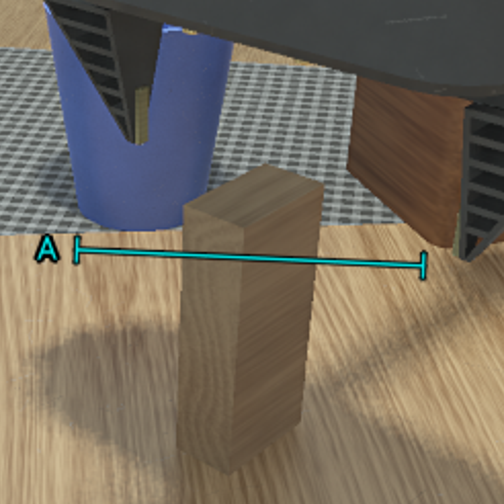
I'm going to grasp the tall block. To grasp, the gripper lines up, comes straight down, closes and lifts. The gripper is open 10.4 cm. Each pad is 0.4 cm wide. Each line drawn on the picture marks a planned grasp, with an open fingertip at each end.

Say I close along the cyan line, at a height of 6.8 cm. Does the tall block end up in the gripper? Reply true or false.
true
